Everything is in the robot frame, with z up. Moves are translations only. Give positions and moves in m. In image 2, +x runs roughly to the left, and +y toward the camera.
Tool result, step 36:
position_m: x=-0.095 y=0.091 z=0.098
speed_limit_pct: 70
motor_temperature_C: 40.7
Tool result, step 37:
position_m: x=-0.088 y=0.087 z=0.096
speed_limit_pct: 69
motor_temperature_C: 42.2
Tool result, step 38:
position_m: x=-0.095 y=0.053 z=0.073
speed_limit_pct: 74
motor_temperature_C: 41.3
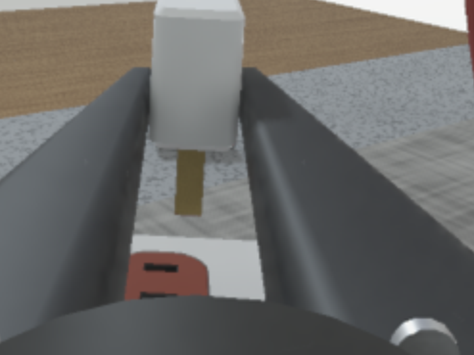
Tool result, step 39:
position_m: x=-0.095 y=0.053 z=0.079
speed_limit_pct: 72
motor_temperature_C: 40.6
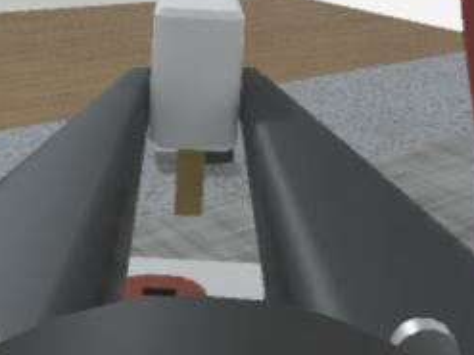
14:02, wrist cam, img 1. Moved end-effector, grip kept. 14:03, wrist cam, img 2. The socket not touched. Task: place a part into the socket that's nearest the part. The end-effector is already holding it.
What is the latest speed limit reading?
72%
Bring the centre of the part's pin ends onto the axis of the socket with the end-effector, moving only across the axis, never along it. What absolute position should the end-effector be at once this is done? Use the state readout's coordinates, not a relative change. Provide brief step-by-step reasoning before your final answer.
Now at x=-0.095 y=0.053 z=0.079
Move by x=0.006 y=0.004 z=0.000
x: -0.095 + 0.006 = -0.089
y: 0.053 + 0.004 = 0.057
z: 0.079 + 0.000 = 0.079
So: x=-0.089 y=0.057 z=0.079
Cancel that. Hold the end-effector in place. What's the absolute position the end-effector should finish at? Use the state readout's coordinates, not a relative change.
x=-0.095 y=0.053 z=0.079
